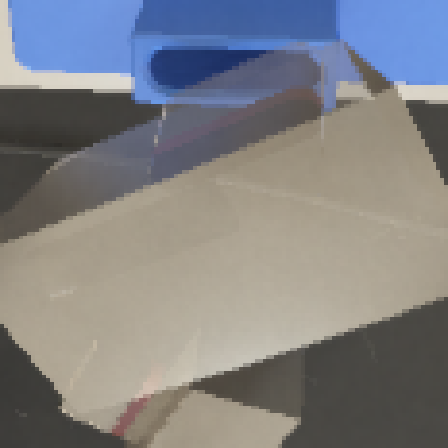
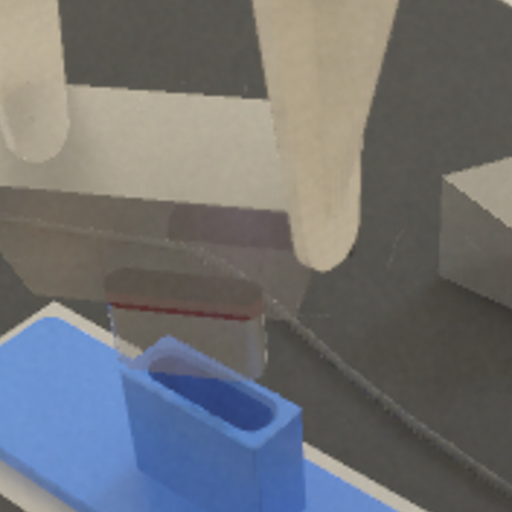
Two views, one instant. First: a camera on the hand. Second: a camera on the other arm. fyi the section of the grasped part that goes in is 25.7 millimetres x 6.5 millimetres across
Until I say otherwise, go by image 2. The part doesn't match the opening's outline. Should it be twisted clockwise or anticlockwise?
clockwise
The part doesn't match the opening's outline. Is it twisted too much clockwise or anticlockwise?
anticlockwise
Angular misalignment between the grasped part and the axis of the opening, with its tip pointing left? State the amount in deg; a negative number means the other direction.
0
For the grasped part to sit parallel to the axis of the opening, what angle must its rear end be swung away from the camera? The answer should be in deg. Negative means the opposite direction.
0
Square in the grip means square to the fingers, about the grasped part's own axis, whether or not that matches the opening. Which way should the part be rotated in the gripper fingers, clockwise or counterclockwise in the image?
Clockwise
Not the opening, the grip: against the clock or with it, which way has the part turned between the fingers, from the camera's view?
against
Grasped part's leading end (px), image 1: (242, 84)
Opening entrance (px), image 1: (233, 73)
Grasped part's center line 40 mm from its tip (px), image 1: (218, 259)
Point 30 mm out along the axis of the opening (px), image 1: (216, 187)
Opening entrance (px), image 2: (208, 388)
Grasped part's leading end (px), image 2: (192, 363)
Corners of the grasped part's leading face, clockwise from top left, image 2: (128, 343), (266, 358), (258, 383), (117, 367)
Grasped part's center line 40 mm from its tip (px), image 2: (166, 161)
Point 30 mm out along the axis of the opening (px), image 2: (191, 247)
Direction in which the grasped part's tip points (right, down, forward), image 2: [0.02, 0.75, 0.66]
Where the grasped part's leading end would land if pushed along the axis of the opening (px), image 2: (195, 388)
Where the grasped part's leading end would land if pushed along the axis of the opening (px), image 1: (245, 65)
